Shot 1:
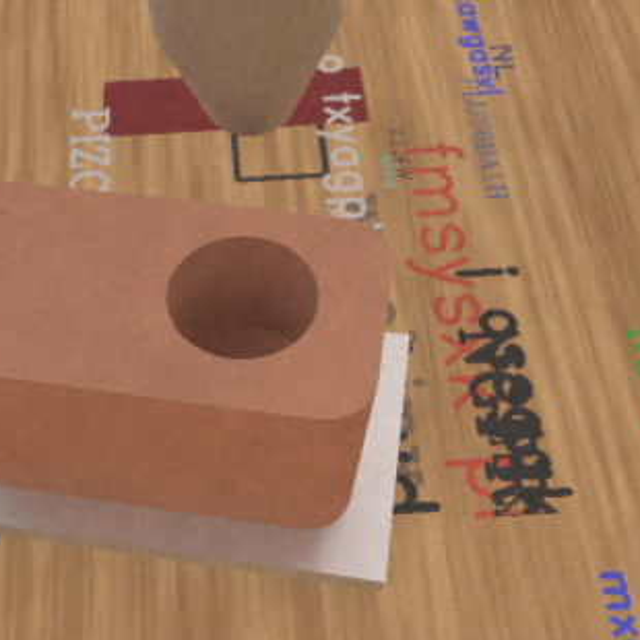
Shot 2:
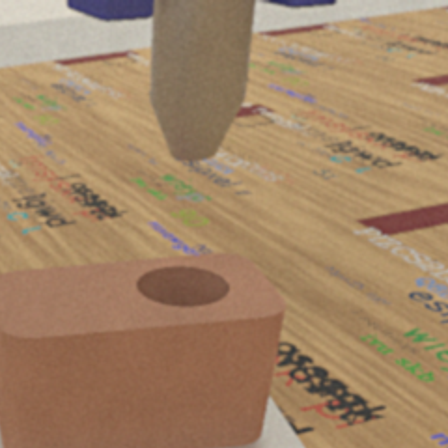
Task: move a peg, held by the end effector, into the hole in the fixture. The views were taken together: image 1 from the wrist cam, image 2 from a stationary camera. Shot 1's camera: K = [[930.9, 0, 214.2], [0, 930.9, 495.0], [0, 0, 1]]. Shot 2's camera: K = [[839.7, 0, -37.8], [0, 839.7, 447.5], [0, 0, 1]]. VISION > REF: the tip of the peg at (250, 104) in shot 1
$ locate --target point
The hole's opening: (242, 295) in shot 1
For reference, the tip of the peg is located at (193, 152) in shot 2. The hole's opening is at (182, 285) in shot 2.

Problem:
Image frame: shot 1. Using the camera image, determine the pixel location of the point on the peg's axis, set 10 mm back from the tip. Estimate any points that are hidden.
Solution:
(247, 26)
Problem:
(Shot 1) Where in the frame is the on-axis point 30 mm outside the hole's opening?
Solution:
(242, 125)
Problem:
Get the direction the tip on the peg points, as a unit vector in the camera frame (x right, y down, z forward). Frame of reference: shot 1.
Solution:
[0.07, 0.43, 0.90]
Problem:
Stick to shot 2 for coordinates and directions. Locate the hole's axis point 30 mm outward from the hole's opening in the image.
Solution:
(195, 158)
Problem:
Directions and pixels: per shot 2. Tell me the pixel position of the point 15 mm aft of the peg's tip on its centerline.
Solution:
(198, 81)
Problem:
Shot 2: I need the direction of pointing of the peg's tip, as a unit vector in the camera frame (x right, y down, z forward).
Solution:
[0.10, 0.78, 0.61]
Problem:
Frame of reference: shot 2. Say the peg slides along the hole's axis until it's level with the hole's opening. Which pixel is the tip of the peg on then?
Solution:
(180, 279)
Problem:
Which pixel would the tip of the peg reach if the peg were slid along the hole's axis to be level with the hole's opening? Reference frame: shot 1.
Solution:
(249, 277)
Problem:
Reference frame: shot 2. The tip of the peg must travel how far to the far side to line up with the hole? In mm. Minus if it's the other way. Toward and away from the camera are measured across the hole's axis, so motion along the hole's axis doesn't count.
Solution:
-3.2
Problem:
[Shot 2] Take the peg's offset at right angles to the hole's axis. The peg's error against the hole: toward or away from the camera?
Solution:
Away
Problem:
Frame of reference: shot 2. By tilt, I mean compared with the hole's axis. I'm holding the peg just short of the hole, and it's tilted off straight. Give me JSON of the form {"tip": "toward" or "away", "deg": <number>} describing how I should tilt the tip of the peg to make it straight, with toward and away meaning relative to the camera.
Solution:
{"tip": "toward", "deg": 2}
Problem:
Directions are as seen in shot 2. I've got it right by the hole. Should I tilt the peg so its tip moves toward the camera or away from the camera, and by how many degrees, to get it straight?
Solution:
Tip toward the camera, 2°
